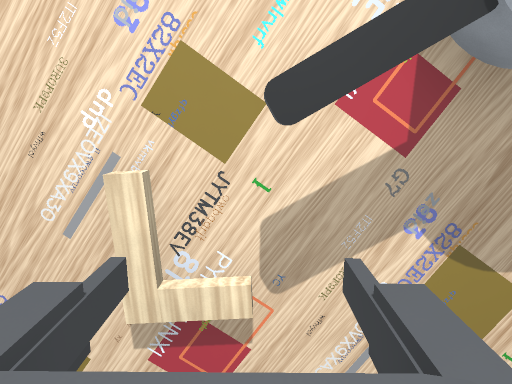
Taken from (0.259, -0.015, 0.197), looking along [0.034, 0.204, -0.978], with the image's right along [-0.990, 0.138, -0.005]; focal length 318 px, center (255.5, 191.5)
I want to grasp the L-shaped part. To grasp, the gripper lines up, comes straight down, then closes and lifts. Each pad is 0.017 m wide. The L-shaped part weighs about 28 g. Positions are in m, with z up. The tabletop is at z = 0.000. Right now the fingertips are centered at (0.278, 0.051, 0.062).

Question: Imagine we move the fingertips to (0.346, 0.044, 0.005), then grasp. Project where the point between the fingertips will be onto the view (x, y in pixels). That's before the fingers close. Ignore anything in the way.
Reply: (135, 236)

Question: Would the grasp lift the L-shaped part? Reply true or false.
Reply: true

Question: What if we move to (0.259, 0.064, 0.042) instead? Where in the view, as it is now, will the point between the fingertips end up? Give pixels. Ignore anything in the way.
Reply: (277, 275)
